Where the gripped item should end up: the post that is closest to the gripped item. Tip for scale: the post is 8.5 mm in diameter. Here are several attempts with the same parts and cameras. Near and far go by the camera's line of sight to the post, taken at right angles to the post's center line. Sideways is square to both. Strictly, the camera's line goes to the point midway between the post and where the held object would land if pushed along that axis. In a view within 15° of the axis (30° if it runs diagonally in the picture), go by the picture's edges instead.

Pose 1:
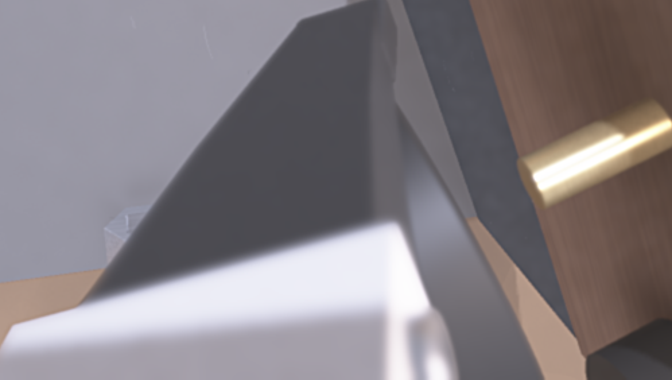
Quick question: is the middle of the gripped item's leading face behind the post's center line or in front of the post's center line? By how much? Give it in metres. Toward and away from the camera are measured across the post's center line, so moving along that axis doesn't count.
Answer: 0.0007 m behind
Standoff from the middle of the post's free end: 0.0137 m

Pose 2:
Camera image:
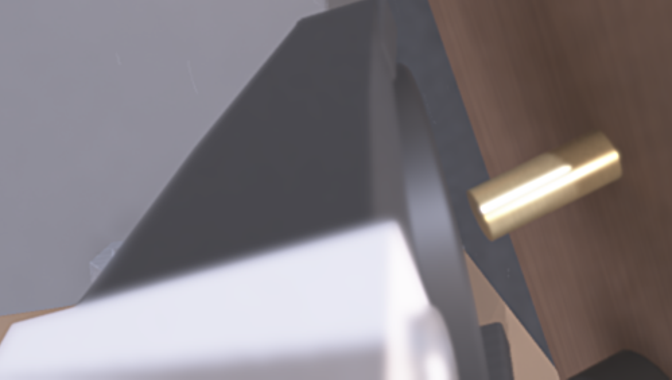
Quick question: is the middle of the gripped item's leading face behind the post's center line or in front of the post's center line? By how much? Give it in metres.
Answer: 0.0025 m in front
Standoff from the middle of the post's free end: 0.0073 m

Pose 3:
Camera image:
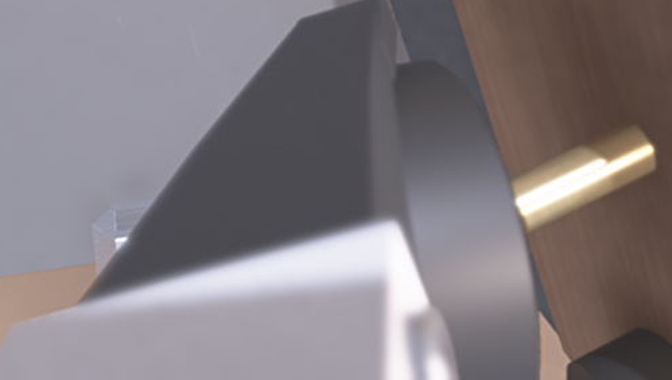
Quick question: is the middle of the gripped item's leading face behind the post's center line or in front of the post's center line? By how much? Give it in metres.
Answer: 0.0015 m in front
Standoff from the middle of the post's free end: 0.0103 m

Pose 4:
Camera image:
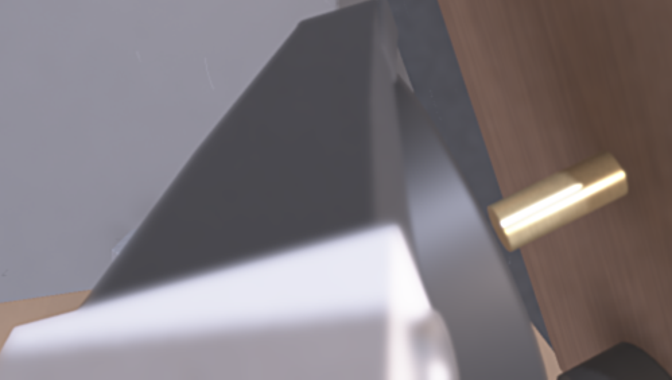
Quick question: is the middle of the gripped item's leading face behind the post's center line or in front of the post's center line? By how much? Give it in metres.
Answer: 0.0186 m in front
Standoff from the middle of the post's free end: 0.0097 m

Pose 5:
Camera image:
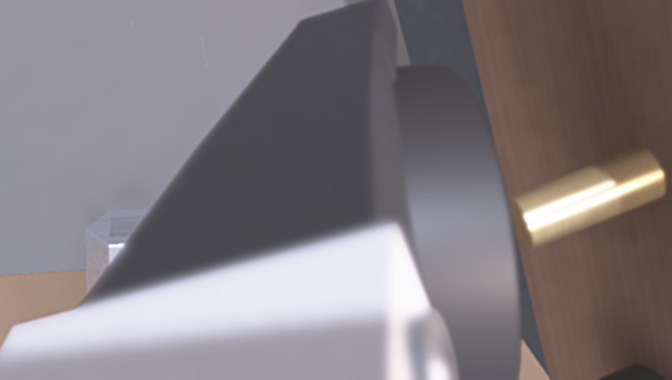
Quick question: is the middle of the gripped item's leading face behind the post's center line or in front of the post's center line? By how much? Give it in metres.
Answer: 0.0003 m in front
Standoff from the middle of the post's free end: 0.0111 m

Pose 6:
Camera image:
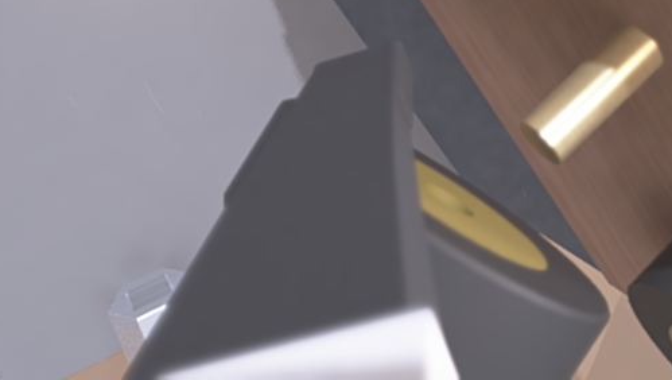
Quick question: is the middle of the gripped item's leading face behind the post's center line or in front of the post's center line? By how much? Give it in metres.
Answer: 0.0008 m behind
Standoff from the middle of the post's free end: 0.0158 m
